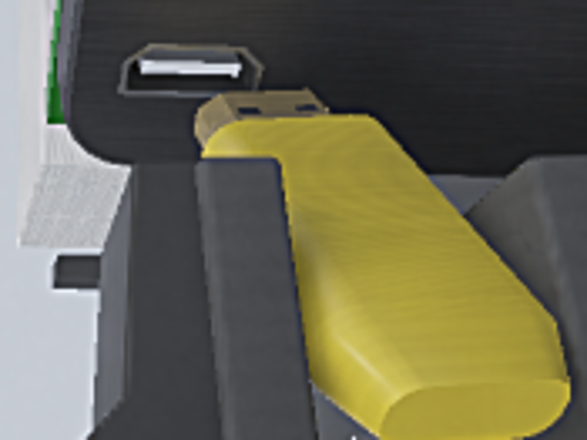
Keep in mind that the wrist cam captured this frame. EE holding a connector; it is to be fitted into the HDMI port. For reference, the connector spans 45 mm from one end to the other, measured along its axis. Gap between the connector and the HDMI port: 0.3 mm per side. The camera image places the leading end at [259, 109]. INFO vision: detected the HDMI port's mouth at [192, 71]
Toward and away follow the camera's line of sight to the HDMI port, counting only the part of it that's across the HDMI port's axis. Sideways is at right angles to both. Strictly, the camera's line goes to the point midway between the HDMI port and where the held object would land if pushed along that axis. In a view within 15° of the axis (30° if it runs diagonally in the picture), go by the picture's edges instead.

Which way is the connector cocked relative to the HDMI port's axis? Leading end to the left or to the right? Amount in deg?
Left, 5 deg
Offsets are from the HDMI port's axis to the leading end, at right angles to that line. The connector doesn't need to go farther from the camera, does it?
No, it doesn't.
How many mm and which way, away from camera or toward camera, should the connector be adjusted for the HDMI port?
3.8 mm toward the camera.
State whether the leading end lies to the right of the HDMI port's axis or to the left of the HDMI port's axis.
Right
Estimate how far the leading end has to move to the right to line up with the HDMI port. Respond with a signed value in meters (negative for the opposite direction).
-0.0049
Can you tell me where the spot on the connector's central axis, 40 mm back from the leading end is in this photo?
[437, 361]
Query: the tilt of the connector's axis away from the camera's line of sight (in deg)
36 deg
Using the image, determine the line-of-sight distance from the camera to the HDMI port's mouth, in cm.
11.2 cm
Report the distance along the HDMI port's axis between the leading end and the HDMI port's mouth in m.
0.0071 m
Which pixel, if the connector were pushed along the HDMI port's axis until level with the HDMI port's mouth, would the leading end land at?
[244, 78]
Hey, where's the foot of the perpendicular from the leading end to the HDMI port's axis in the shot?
[204, 102]
